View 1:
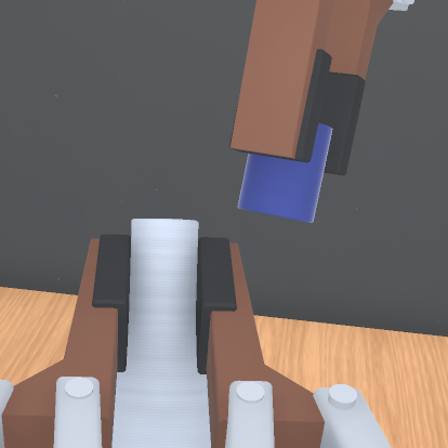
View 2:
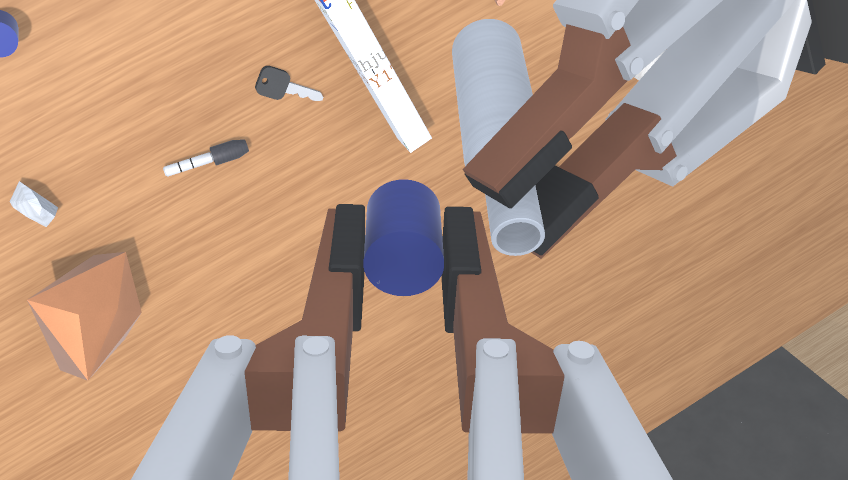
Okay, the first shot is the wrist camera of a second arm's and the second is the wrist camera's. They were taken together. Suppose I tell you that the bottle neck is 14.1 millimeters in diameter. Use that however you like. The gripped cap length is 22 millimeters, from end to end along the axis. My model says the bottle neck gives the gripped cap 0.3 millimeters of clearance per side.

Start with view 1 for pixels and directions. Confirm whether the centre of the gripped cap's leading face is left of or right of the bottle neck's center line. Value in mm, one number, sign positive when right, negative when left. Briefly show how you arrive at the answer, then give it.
Leading end at [274, 215], bottle neck at [165, 220]
Gap along the axis ≈ 2.7 mm
Pushed straight on, it lands at [274, 227]
Its miss has a component of 109.3 px right
Scale that way ≈ 4.49 px/mm
Offset = 109.3 / 4.49 = 24.3 mm
Final answer: 24.3

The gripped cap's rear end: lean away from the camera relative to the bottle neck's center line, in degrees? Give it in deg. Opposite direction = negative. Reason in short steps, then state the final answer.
Leading end at [274, 215]
10 mm back along its center line: [283, 173]
If it were straight, that would be at [276, 173]
The difference has a component of 0.3 px towards the camera
At about 0.52 px/mm, that's 0.3 / 0.52 = 0.6 mm
Its rear end leans asin(0.6 / 10) = 3° that way, so its leading end points away from the camera
Final answer: -3

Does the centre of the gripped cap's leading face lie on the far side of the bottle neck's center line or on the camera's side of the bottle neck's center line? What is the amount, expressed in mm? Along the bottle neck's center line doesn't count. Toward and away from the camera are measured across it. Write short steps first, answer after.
View 1: leading end at [274, 215], bottle neck at [165, 220]
View 2: leading end at [403, 210], bottle neck at [518, 238]
Let g be the gap along the axis, d the offset away from view 1's camera, and s the offset to the right in view 1
s ≈ 24.3 mm
In view 1 it looks 1.8 mm out along the axis: 1.0 g - 0.04 d = 1.8
In view 2 it looks -26.5 mm across the axis (right is positive): -0.98 d - 0.21 s = -26.5
Solving: g = 2.7 mm, d = 21.8 mm
Final answer: Far side, 21.8 mm
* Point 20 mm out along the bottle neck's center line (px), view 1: [168, 125]
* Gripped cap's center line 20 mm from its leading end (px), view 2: [403, 258]
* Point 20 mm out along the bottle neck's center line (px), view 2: [528, 296]
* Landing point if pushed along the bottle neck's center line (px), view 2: [403, 202]
